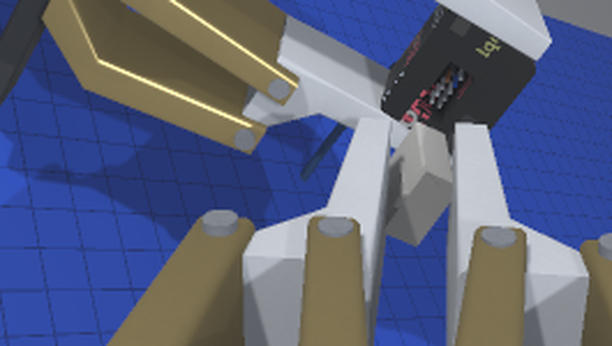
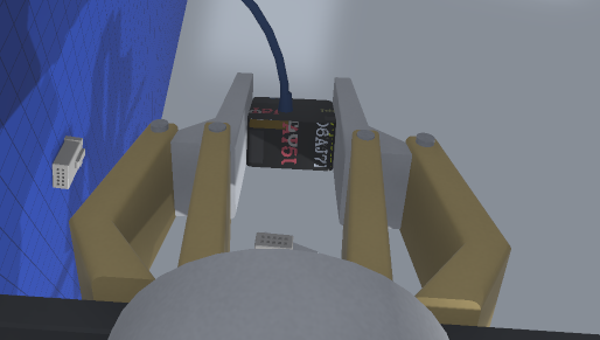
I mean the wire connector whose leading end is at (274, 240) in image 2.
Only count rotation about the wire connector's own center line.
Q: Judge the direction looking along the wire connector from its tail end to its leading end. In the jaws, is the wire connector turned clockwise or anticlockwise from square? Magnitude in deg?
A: 29° clockwise
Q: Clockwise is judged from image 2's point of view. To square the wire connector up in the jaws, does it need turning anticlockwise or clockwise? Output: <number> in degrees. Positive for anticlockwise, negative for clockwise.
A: -29
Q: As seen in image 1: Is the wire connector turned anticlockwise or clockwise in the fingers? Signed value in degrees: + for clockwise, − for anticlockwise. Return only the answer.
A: 29
